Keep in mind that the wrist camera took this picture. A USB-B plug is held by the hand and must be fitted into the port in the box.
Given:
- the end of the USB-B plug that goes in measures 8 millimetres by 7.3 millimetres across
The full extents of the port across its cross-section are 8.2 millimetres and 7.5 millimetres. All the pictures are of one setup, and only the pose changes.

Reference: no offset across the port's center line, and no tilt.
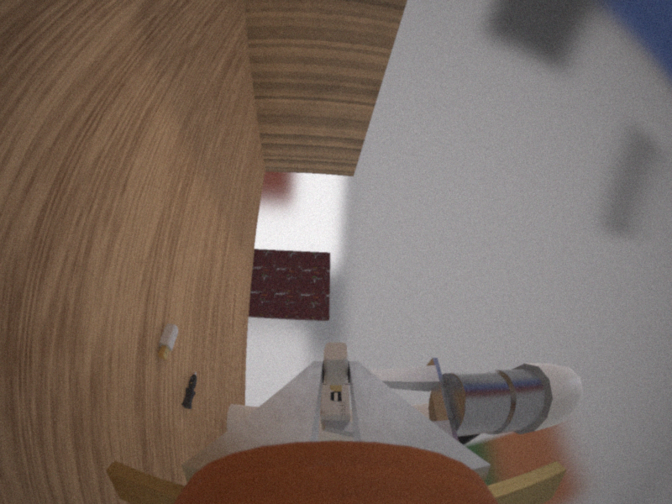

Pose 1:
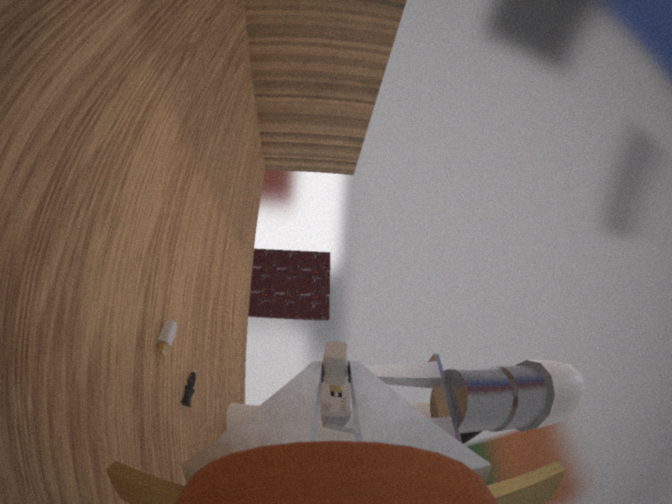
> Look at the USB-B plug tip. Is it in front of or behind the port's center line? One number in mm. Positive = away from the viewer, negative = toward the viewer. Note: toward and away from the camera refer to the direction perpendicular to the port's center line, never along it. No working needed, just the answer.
-1.8

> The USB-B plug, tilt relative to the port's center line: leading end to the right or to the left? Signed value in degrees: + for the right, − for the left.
0

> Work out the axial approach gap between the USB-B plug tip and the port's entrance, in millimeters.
10.3 mm

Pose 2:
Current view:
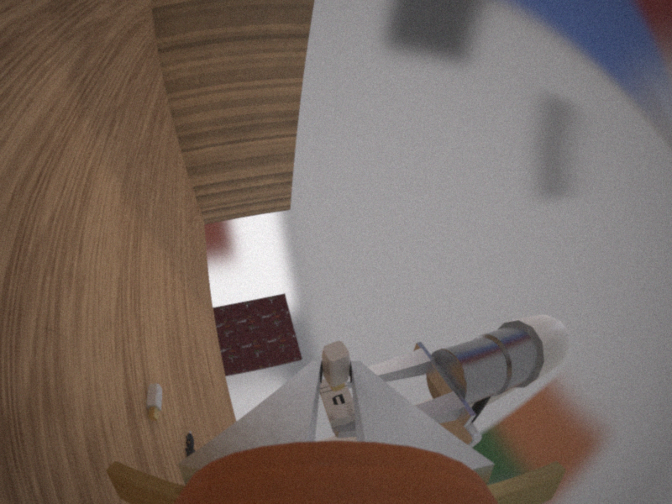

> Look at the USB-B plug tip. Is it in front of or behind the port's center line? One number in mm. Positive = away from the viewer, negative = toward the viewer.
1.6

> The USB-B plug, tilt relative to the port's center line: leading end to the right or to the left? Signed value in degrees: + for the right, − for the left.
-6

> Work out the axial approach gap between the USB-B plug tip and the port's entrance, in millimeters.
14.5 mm

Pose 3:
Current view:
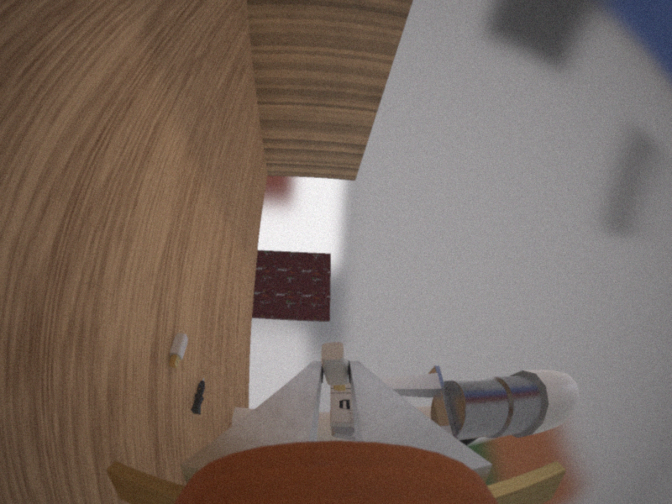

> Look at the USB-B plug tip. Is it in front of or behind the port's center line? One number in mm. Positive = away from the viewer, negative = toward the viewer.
-1.0

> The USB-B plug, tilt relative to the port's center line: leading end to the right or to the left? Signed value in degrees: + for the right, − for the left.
7

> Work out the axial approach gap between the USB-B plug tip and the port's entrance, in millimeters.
29.7 mm

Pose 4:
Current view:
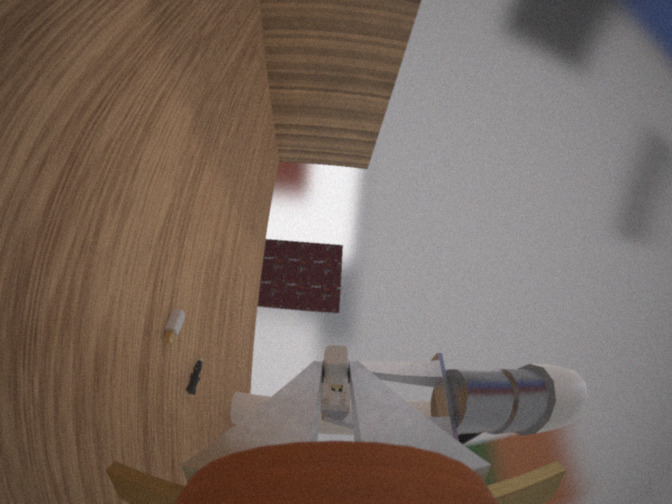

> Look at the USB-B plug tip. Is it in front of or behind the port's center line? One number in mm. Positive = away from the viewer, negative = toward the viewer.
-2.6

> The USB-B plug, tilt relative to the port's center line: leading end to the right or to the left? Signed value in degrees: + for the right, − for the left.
-1

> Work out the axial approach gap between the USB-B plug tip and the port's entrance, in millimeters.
9.8 mm

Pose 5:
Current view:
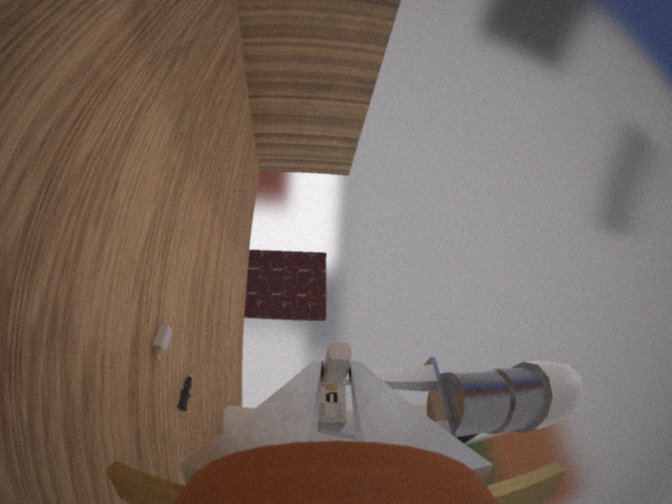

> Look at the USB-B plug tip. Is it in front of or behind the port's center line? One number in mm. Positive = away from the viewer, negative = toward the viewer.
2.7

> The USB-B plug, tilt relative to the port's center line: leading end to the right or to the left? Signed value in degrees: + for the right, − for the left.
-8

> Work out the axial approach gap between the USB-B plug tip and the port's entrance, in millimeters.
11.2 mm

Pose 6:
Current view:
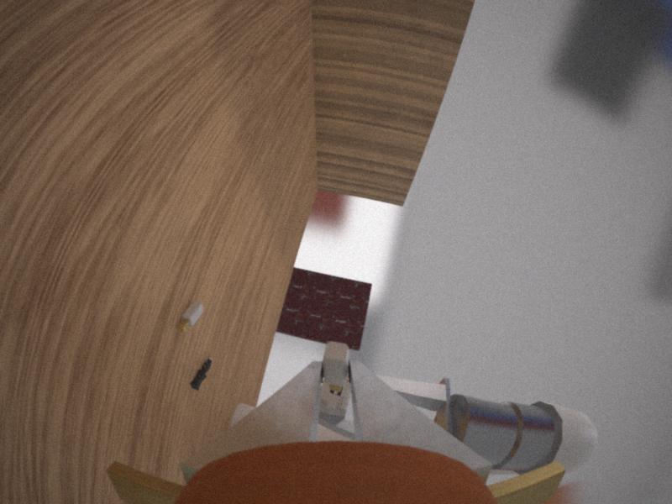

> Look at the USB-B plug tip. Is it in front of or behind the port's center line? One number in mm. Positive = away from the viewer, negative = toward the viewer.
-3.3

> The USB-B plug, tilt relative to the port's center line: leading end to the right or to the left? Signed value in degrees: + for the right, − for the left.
2

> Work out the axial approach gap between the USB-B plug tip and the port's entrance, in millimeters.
9.4 mm

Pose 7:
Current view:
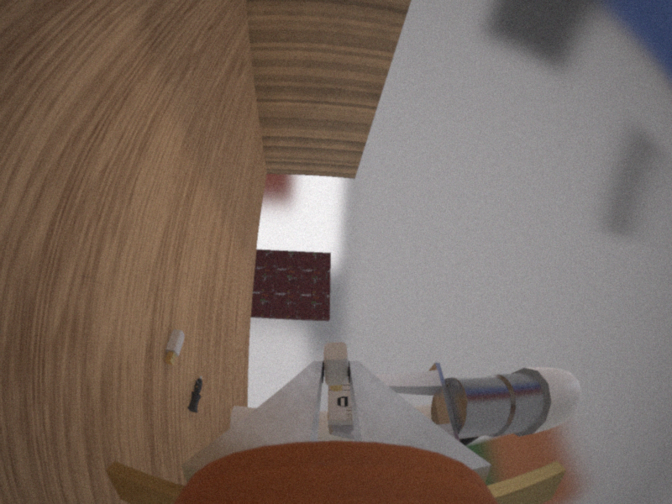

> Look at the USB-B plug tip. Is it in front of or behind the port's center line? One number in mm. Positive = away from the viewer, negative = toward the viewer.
-0.1

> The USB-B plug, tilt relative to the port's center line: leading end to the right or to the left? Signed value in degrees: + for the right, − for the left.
0

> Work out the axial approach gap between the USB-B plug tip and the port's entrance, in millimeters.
23.2 mm
